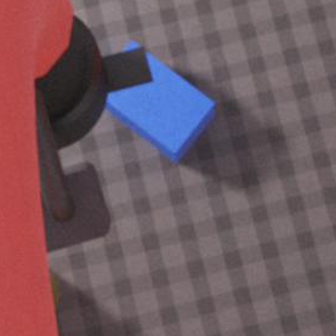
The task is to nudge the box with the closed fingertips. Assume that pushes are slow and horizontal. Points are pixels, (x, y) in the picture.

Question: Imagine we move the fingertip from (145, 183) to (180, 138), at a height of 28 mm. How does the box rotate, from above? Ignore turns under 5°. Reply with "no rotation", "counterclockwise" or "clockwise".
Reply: counterclockwise
